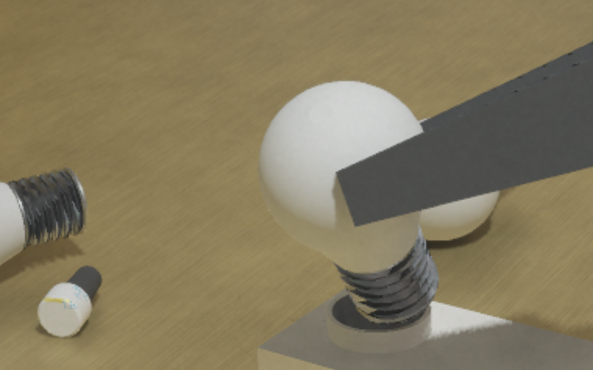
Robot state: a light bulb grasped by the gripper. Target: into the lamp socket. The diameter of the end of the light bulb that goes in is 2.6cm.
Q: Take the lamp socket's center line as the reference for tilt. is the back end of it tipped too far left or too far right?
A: left
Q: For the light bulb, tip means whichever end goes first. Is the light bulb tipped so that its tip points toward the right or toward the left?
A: Its tip points toward the right.
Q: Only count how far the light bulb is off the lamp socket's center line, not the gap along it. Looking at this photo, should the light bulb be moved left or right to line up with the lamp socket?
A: It should be moved left.
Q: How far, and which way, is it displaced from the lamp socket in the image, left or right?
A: 5 mm right
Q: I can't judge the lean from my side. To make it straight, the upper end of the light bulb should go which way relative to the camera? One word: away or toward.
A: away
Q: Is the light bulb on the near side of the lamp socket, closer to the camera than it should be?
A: Yes
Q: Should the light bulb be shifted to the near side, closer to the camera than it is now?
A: No
